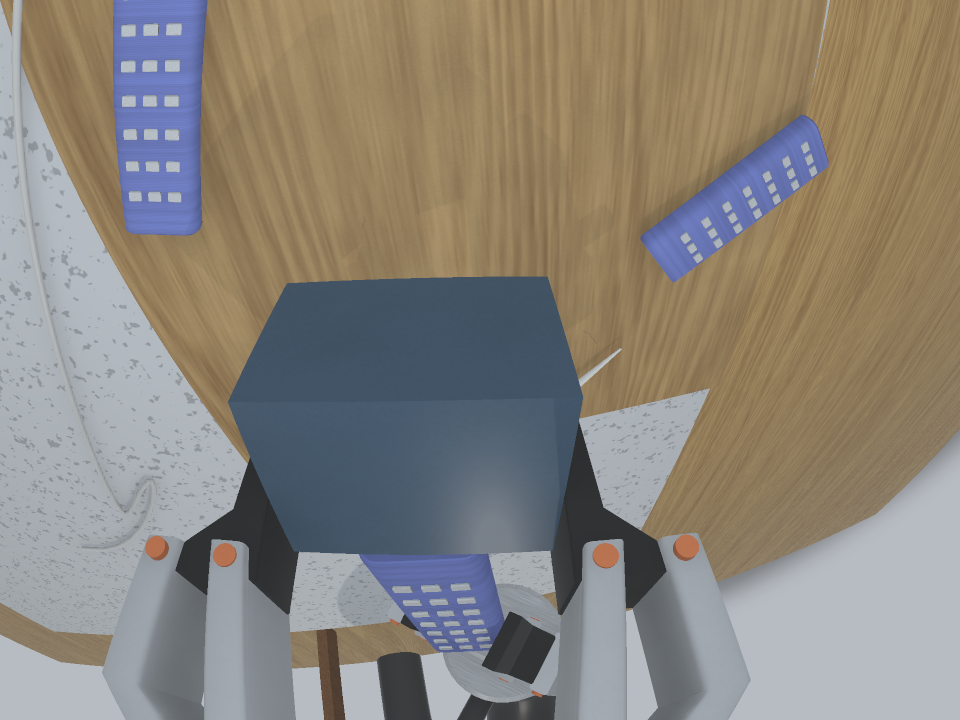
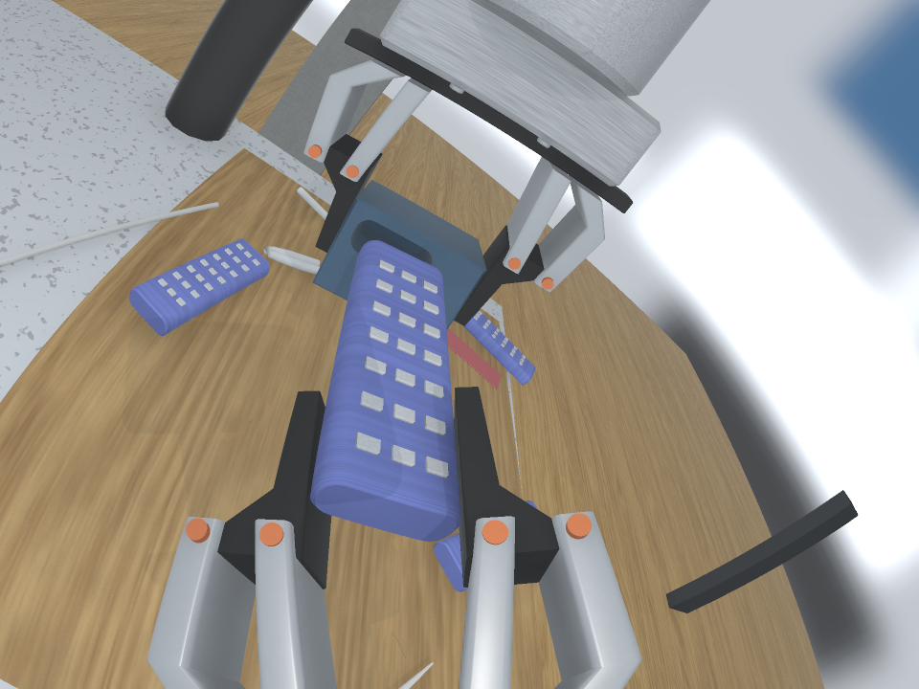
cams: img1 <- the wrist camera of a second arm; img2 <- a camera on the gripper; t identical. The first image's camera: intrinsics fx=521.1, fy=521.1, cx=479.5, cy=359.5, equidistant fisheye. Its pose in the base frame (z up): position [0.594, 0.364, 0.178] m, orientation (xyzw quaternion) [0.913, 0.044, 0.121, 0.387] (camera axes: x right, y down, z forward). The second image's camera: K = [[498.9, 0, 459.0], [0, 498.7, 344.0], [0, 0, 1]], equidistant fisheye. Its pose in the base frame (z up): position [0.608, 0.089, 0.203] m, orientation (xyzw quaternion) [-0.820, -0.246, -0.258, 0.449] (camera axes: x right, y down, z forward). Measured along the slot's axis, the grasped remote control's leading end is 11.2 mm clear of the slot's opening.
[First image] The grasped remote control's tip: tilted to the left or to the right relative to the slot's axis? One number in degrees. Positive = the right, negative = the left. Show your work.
Tip at (418, 539)
50 mm back along its center line: (450, 601)
If it were straight, that would be at (432, 621)
The difference has a component of 21.8 px to the right
At about 3.11 px/mm, that's 21.8 / 3.11 = 7.0 mm
Its back end leans asin(7.0 / 50) = 8° that way, so its tip points to the left
Final answer: -8
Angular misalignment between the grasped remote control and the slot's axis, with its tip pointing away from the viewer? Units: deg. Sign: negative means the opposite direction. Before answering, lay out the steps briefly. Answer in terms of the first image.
Tip at (418, 539)
50 mm back along its center line: (450, 601)
If it were straight, that would be at (432, 621)
The difference has a component of 15.1 px away from the viewer
At about 2.74 px/mm, that's 15.1 / 2.74 = 5.5 mm
Its back end leans asin(5.5 / 50) = 6° that way, so its tip points toward the viewer
Final answer: -6
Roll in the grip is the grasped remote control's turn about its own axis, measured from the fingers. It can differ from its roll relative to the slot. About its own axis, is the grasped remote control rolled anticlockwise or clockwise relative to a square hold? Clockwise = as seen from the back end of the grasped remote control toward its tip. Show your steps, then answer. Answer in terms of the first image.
Across its tip, its midline runs from (361, 542) to (478, 536)
Square in the fingers, that would run from (371, 515) to (470, 565)
So it's rolled about 31° clockwise
Final answer: clockwise
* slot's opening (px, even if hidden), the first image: (392, 514)
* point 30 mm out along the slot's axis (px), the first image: (406, 577)
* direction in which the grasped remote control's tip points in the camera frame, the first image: [-0.11, -0.69, -0.71]
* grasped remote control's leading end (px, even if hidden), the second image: (400, 267)
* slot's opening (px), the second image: (391, 250)
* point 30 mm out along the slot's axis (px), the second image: (383, 278)
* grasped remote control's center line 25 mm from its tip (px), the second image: (397, 306)
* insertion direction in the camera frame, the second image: [-0.04, -0.46, 0.89]
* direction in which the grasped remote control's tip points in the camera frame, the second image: [-0.06, -0.61, 0.79]
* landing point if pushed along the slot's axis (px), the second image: (402, 258)
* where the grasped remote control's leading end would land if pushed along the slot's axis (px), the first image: (414, 513)
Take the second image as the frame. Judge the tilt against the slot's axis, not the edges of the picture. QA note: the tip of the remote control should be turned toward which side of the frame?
Right
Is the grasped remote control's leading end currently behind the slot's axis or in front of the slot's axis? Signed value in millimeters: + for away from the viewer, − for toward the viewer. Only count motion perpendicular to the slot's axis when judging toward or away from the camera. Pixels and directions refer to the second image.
+1.6
